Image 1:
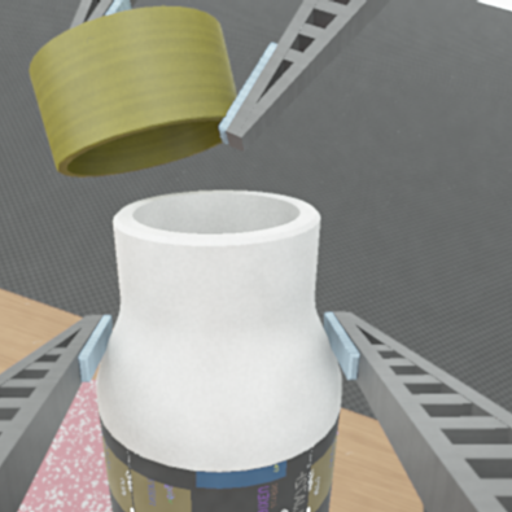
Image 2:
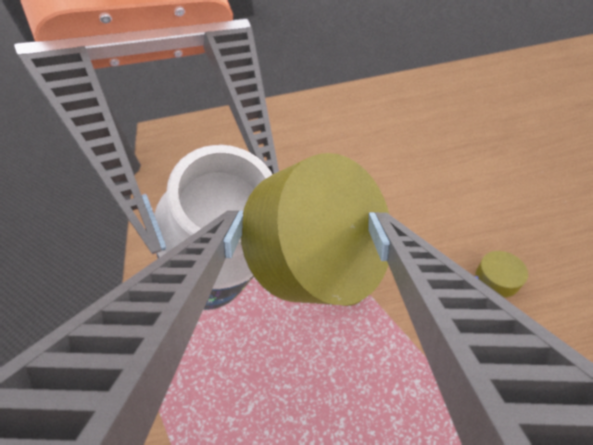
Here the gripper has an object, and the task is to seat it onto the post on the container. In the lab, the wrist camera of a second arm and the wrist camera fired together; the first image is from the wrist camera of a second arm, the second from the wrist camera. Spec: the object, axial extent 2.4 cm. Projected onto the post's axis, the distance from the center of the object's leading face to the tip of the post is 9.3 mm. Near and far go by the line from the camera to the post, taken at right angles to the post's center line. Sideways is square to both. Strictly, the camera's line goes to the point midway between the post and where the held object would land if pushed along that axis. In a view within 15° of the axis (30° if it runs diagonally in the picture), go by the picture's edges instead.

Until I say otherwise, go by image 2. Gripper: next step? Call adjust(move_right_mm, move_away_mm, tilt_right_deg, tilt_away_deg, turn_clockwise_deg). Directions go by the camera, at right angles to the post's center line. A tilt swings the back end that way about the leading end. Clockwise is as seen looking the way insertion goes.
adjust(-33.1, 6.0, -22, 1, 0)
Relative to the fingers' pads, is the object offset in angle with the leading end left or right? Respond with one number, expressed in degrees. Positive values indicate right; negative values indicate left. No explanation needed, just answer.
-37
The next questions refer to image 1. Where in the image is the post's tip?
(216, 210)
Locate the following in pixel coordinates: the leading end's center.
(151, 150)
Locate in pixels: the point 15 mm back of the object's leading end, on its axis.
(136, 93)
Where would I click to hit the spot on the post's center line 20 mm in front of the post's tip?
(214, 113)
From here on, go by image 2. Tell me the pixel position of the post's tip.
(225, 192)
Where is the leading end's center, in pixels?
(298, 235)
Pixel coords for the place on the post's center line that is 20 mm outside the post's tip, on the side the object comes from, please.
(231, 168)
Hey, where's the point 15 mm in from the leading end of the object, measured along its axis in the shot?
(324, 230)
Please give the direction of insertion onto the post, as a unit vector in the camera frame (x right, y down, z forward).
[-0.28, 0.35, 0.90]
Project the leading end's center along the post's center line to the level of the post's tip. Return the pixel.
(292, 242)
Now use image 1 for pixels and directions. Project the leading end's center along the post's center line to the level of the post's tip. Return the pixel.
(154, 186)
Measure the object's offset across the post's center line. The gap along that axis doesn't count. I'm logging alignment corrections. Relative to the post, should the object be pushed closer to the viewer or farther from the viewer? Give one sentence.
It should be pushed closer to the viewer.
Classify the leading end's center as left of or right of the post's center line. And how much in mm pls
15 mm left
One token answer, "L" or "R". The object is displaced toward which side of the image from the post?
L
